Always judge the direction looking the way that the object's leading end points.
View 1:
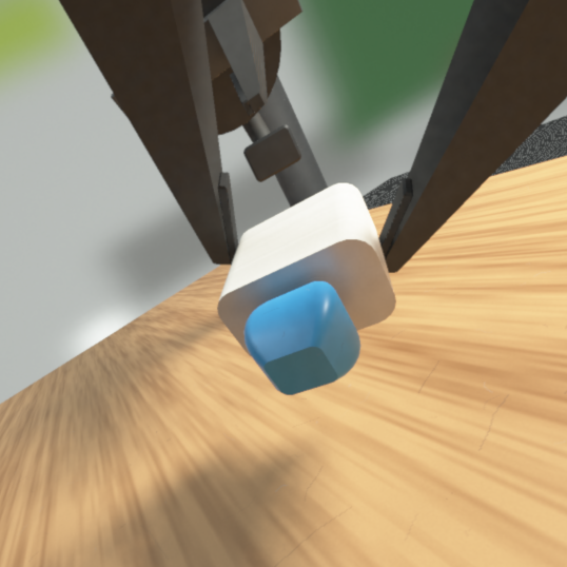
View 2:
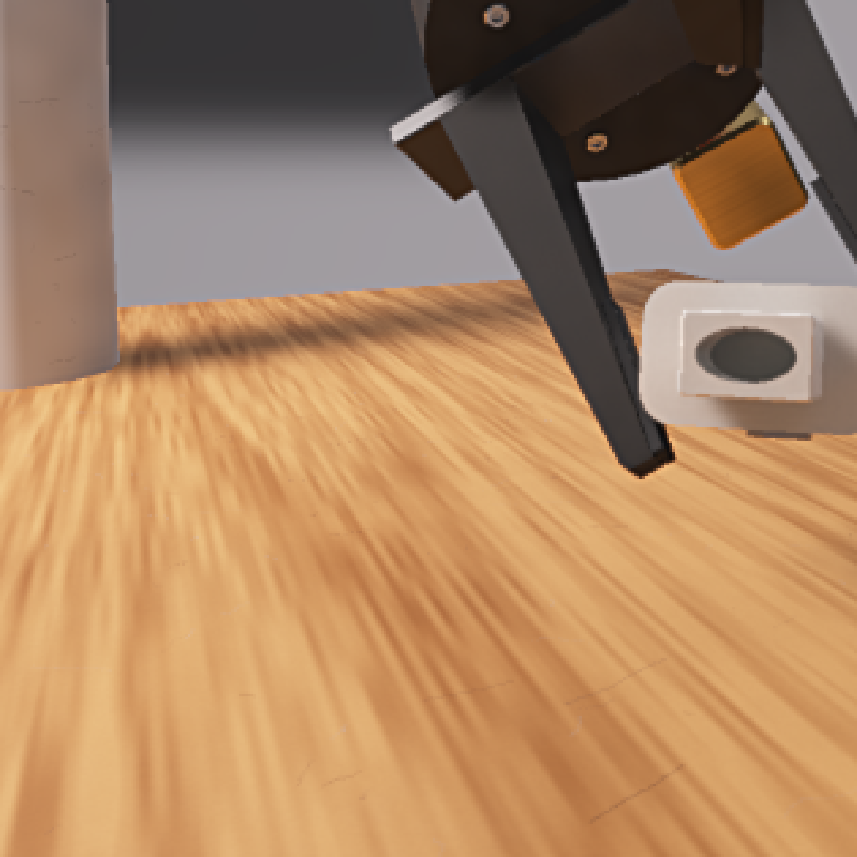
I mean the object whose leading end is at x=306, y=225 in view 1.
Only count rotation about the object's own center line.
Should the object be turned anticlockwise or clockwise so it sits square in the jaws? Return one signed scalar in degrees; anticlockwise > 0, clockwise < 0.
-31
